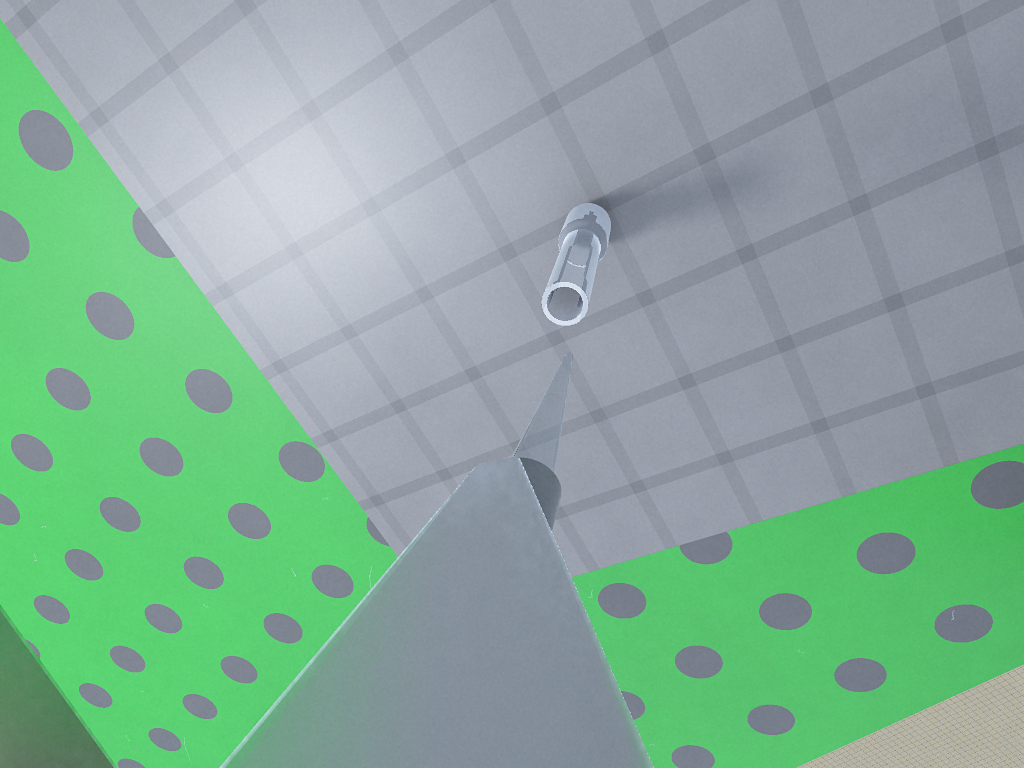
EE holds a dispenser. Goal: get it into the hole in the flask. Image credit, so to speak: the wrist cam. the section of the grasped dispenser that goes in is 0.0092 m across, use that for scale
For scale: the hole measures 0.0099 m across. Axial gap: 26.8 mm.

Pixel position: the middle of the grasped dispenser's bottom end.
(569, 355)

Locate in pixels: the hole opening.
(564, 304)

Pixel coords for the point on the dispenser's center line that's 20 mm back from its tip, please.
(555, 397)

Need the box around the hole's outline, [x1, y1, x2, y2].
[546, 286, 583, 321]

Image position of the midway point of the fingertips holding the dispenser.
(515, 523)

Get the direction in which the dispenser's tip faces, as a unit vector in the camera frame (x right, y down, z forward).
[0.21, -0.48, 0.85]

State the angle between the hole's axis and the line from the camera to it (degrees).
22

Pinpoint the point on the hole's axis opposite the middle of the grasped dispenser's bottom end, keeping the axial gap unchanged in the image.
(552, 345)

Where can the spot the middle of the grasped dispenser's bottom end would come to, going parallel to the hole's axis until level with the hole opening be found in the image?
(579, 313)

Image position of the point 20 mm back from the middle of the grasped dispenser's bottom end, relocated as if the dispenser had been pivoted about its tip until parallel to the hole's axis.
(559, 395)

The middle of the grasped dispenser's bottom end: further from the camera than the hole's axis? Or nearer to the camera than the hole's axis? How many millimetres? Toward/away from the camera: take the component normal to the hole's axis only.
1.5 mm further

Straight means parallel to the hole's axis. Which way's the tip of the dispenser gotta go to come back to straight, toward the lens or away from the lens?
Away

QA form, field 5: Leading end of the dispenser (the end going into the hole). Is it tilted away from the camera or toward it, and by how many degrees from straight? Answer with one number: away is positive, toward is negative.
-2°

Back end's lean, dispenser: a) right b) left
b

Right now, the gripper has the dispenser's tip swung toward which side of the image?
Right
